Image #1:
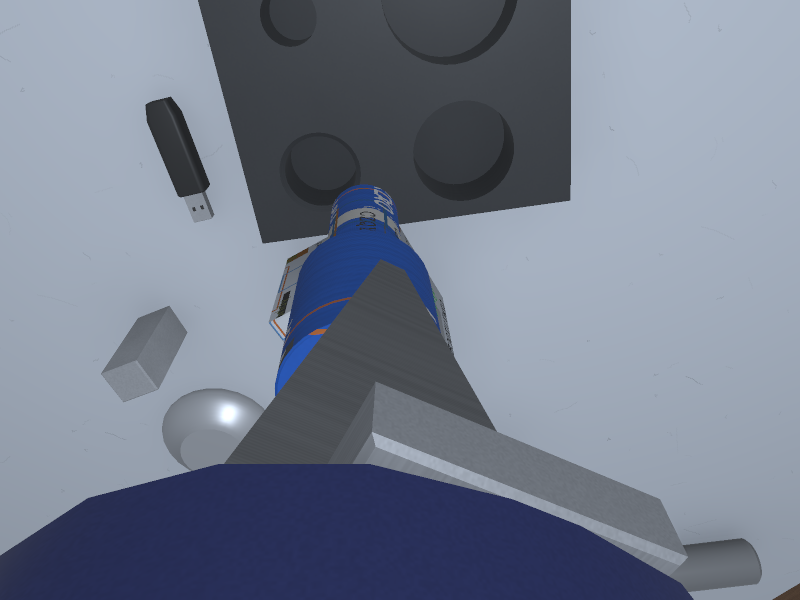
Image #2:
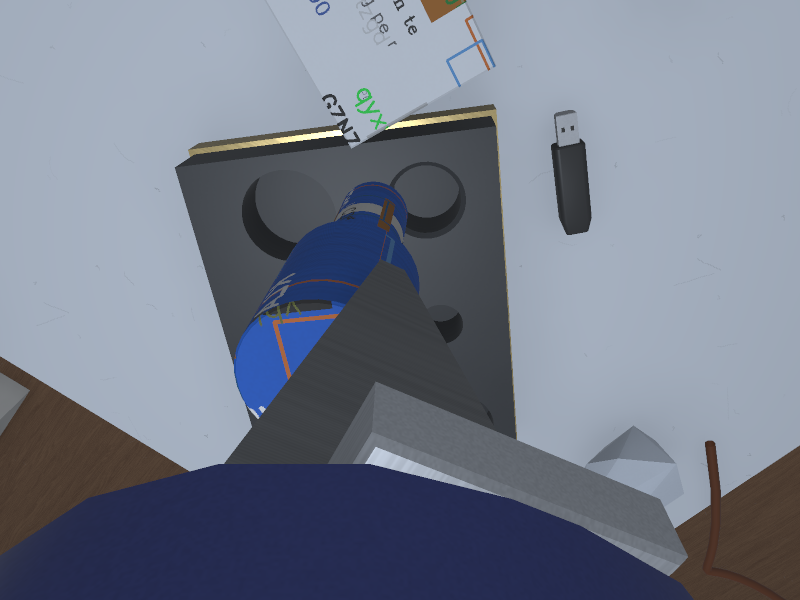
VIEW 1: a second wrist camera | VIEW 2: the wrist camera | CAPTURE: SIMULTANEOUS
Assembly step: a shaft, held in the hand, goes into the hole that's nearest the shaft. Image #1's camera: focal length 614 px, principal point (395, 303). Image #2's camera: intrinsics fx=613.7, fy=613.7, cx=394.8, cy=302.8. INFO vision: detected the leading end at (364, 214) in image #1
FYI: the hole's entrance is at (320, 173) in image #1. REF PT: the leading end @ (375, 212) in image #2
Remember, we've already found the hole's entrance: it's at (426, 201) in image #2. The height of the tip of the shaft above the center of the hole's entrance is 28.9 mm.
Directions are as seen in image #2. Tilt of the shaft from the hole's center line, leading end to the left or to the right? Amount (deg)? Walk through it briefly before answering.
Leading end at (375, 212)
50 mm back along its center line: (354, 275)
If it were straight, that would be at (358, 274)
The difference has a component of 2.9 px to the left
At about 3.93 px/mm, that's 2.9 / 3.93 = 0.7 mm
Its tail end leans asin(0.7 / 50) = 1° that way, so its leading end points to the right
=> 1° right
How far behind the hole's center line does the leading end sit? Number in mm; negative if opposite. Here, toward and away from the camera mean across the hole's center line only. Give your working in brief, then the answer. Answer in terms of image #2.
Image #2: leading end at (375, 212), hole at (426, 201)
Image #1: leading end at (364, 214), hole at (320, 173)
Let g be the gap along the axis, d the offset away from image #2's camera, and s the offset to the right in image #2
s ≈ -17.0 mm
In image #2 it looks 4.1 mm out along the axis: 0.3 g + 0.95 d + 0.12 s = 4.1
In image #1 it looks 8.7 mm out along the axis: 0.31 g - 0.94 d + 0.16 s = 8.7
Solving: g = 28.8 mm, d = -2.6 mm
=> -2.6
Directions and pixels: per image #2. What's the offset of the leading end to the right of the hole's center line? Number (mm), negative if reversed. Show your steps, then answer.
Leading end at (375, 212), hole at (426, 201)
Gap along the axis ≈ 28.9 mm
Pushed straight in, it lands at (381, 187)
Its miss has a component of 45.8 px to the left
Scale that way ≈ 2.7 px/mm
Offset = 45.8 / 2.7 = 17.0 mm
=> -17.0
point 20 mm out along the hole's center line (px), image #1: (315, 191)
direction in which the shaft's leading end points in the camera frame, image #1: [-0.04, -0.48, 0.88]
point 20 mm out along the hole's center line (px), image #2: (425, 218)
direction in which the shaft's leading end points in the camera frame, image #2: [0.07, -0.45, 0.89]
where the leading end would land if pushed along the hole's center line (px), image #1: (365, 186)
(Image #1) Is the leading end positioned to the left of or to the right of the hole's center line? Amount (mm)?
17.1 mm right
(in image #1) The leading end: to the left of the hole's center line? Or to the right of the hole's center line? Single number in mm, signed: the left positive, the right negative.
-17.1
